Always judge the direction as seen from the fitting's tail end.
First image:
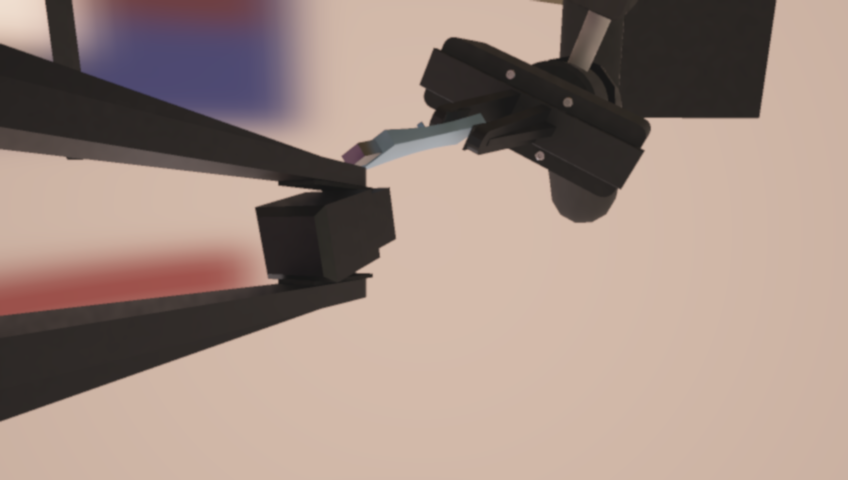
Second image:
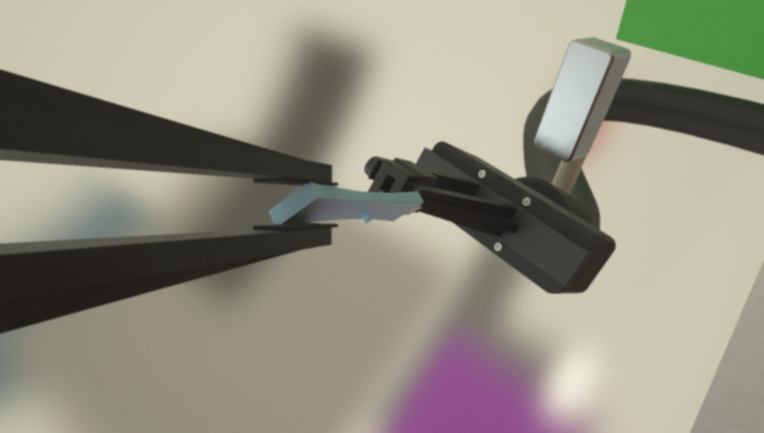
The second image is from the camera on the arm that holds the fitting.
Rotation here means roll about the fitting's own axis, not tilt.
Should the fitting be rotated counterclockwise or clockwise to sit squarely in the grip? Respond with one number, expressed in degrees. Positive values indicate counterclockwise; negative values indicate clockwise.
-31.0
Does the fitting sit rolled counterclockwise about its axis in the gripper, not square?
yes
